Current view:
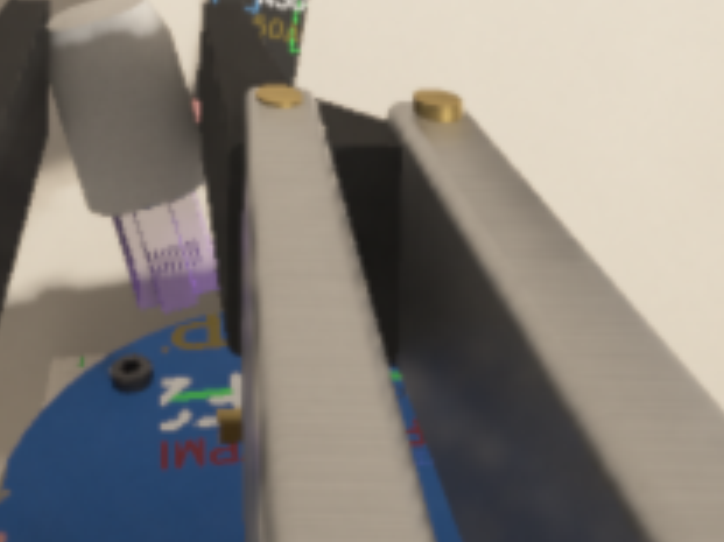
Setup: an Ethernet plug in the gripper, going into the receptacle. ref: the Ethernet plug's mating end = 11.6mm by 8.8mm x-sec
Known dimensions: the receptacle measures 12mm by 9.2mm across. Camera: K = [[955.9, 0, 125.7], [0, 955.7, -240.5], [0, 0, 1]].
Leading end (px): (179, 285)
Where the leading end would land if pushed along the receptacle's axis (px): (200, 446)
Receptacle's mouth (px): (258, 422)
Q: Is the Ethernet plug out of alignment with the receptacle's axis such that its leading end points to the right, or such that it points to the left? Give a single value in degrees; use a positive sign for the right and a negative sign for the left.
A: 9.0
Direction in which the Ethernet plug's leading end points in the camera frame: [0.28, 0.96, 0.04]
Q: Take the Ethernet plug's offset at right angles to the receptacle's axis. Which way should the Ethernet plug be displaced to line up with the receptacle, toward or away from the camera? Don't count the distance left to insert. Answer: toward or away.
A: away
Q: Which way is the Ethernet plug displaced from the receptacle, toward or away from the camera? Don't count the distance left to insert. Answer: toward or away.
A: toward
